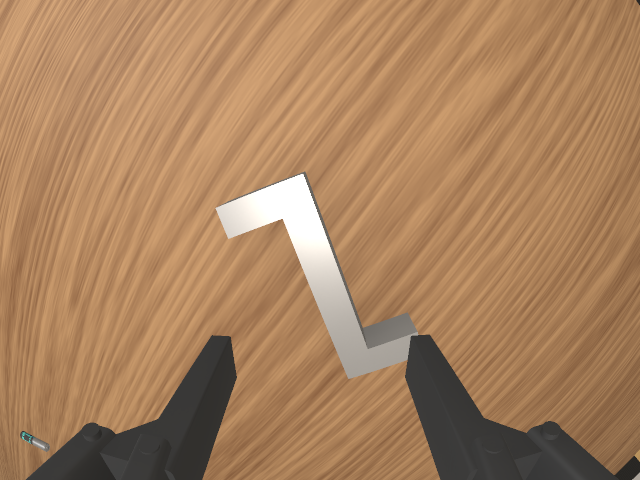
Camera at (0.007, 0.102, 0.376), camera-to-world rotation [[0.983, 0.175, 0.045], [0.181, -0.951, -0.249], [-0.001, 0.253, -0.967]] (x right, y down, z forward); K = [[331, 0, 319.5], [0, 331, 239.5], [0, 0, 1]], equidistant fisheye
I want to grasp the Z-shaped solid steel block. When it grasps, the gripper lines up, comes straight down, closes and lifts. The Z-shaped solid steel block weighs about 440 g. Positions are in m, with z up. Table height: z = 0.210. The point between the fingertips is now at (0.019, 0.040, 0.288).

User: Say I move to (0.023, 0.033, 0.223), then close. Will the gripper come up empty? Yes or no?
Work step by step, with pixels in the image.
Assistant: Open fingertips: (270, 297) and (381, 297)
Their height above the table: 0.013 m
Way in: clear.
The fingers overlap it by 0.010 m from their tips.
Width at the pads: 0.021 m
Once gripped, the pads press on it head-on.
Weight: about 440 g
Center of mass: (328, 280), 0.009 m horizontally from the middle of where it's gripped
The pads can hold that.
Answer: No
